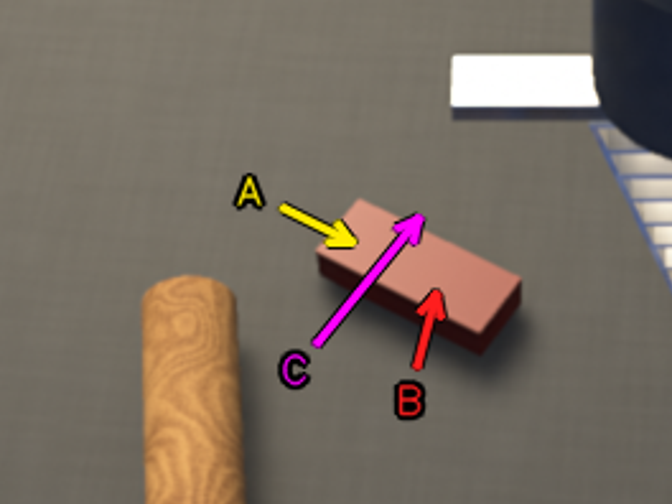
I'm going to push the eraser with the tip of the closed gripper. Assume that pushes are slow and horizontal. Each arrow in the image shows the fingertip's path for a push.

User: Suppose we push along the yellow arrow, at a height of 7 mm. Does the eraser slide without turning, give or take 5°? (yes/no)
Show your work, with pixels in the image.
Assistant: The push goes from [283, 208] to [351, 242].
In the image, it goes mostly right.
The center of mass is at [419, 276].
The push's line passes through the center of mass.
Pushing right, through the center of mass, slides it with almost no turn.
Answer: yes
